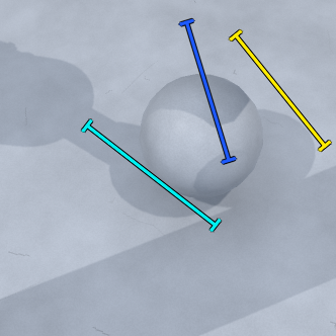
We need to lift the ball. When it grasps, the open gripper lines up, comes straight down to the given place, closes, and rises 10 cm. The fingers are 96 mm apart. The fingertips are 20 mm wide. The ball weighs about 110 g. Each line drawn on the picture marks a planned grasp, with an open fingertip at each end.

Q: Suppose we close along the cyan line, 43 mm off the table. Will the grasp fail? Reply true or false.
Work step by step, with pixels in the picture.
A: Open fingertips: [87, 125] and [215, 225]
Way in: clear.
The fingers overlap it by 8 mm from their tips.
They only catch its edge, so the first finger pushes it aside.
Answer: true
